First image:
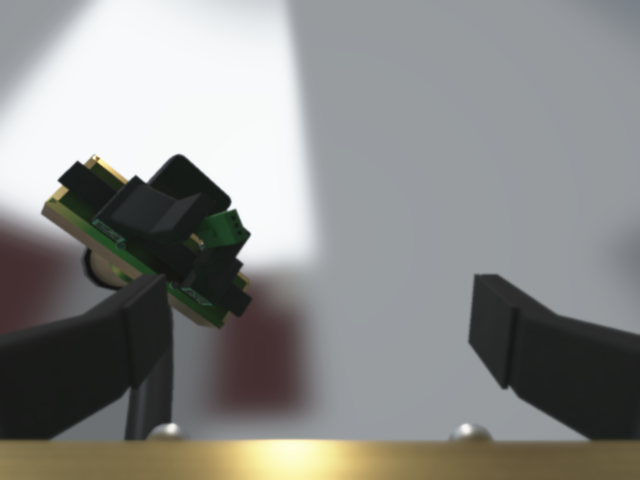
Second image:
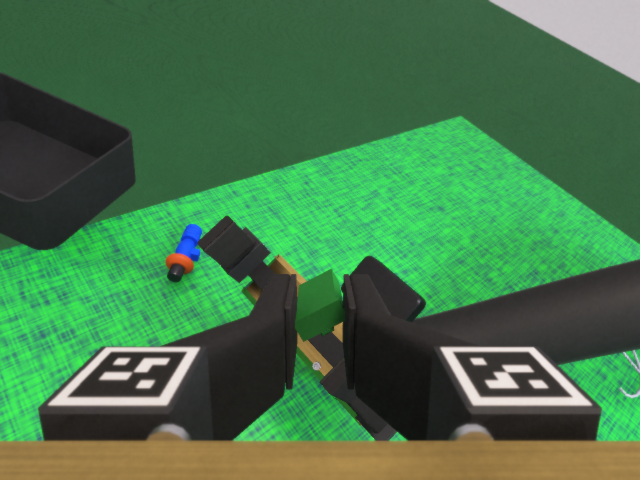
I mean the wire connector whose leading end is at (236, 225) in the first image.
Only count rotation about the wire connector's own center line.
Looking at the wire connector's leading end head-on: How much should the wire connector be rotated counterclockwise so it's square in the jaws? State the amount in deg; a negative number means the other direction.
28

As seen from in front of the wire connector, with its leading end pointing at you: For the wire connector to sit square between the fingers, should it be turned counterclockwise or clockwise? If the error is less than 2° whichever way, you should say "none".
Counterclockwise

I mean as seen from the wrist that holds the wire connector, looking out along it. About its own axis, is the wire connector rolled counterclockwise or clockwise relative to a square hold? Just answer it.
Counterclockwise

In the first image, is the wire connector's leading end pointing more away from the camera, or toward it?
Toward
